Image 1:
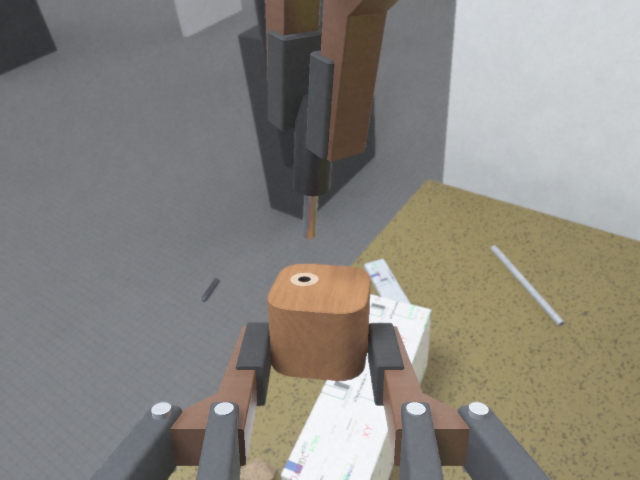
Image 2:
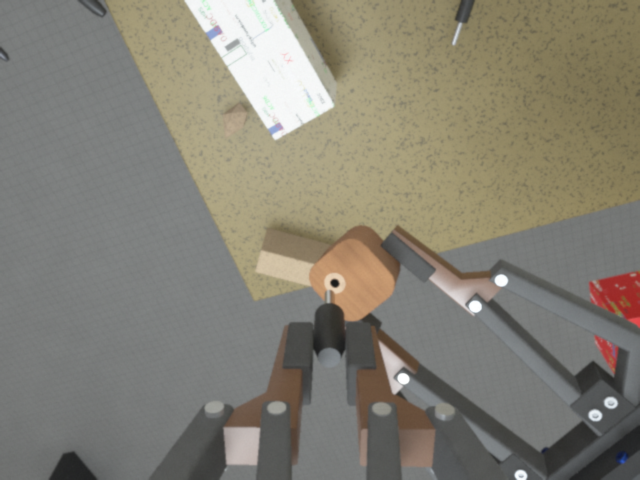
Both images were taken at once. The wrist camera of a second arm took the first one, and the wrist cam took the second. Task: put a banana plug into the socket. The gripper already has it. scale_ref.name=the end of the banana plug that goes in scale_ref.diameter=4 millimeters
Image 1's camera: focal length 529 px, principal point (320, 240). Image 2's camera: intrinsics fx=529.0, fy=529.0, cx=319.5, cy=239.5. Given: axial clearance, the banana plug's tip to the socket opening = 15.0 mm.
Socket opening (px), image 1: (304, 279)
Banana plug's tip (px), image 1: (308, 236)
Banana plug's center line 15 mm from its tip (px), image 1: (311, 195)
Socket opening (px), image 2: (334, 283)
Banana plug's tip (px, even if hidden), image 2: (329, 293)
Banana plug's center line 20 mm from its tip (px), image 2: (329, 319)
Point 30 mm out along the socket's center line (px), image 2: (316, 311)
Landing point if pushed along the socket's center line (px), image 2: (337, 280)
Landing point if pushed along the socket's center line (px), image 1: (309, 279)

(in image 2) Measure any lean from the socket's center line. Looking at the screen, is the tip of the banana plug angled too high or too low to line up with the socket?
Too high

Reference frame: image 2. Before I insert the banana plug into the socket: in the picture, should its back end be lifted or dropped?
Lifted

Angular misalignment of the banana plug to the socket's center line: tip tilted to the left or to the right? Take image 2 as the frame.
Left

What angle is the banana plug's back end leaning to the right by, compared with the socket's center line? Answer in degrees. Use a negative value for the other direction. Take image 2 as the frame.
13

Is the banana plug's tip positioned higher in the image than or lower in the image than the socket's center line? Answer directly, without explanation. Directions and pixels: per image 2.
Higher

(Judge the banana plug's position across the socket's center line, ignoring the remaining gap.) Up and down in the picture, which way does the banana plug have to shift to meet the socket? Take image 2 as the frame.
Down

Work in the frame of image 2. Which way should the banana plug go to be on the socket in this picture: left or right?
left

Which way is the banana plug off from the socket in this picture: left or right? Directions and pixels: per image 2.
right
